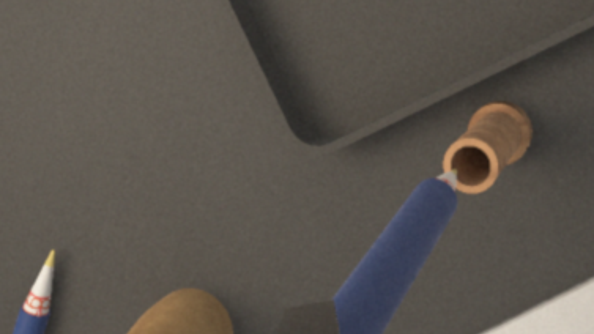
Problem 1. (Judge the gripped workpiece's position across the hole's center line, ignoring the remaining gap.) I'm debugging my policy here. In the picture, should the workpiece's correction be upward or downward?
Downward
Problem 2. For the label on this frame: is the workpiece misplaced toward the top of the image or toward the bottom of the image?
Top
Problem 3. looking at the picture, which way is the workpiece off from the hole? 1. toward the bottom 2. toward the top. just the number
2
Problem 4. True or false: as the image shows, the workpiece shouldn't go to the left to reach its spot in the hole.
True
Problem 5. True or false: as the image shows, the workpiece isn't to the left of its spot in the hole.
False
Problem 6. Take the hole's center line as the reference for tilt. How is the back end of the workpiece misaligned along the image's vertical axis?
Tilted down
